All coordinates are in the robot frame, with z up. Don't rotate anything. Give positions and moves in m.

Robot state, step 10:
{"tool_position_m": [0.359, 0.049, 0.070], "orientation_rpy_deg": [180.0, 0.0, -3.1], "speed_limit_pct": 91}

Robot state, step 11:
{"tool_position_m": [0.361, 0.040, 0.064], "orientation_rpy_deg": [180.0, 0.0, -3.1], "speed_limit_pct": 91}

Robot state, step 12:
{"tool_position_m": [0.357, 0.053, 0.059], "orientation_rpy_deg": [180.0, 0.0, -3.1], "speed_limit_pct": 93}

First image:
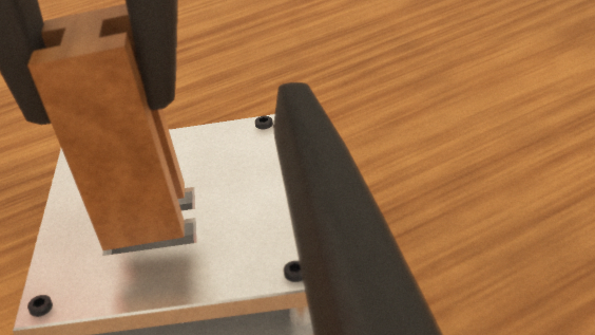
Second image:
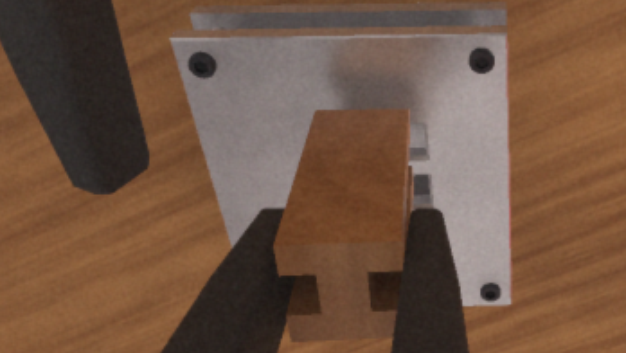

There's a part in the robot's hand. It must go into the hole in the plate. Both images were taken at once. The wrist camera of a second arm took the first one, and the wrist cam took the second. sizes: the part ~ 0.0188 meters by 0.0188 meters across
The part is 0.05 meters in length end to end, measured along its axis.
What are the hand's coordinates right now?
[0.357, 0.053, 0.059]

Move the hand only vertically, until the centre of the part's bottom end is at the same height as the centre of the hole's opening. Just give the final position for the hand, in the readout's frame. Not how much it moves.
[0.357, 0.053, 0.050]

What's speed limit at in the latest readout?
93%

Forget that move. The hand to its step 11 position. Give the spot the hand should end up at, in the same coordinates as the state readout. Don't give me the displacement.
[0.361, 0.040, 0.064]
